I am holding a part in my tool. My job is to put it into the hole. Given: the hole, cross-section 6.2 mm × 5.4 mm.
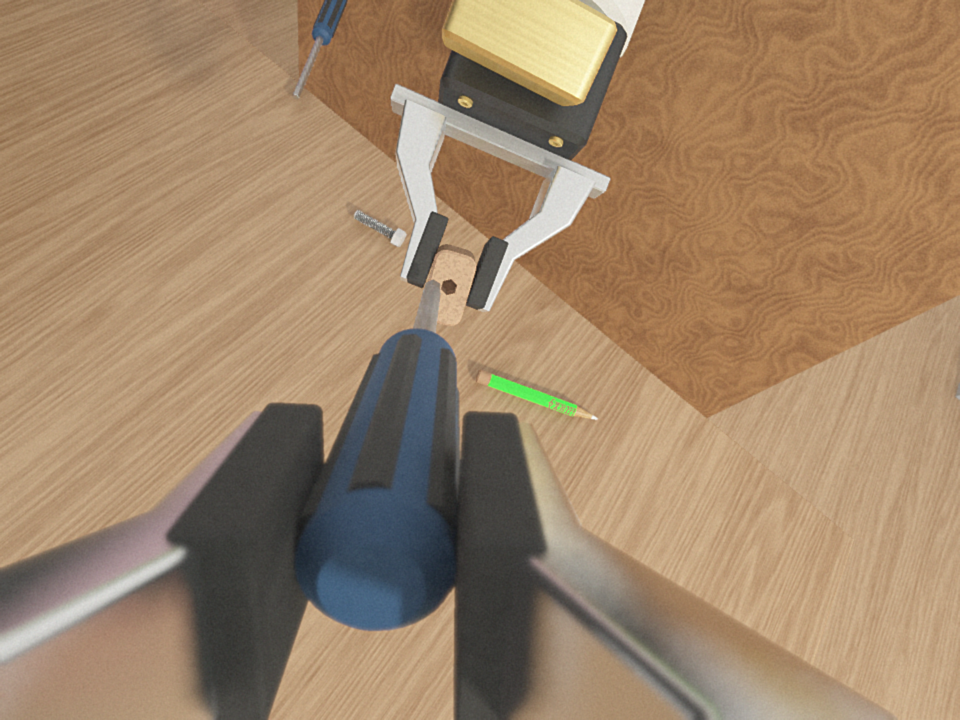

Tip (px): [433, 287]
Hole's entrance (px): [448, 287]
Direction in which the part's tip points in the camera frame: [-0.04, -0.33, 0.94]
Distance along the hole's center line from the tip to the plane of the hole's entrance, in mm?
Unclear when looking along the axis: about 7 to 28 mm. A look from the side would settle it.
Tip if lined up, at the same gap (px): [448, 292]
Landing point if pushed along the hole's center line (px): [434, 281]
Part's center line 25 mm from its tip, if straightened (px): [429, 304]
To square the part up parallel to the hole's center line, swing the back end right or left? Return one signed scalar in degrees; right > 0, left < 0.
0
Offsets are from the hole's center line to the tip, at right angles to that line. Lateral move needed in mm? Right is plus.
5.3 mm
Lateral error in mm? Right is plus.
-5.3 mm
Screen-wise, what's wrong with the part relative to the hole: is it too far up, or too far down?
It's too far up on the screen.
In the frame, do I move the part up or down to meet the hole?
down
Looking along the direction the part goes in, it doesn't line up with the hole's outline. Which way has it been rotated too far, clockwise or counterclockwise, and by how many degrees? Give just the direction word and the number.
counterclockwise 13
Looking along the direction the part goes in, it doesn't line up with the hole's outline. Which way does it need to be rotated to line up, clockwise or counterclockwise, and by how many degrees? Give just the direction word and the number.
clockwise 13
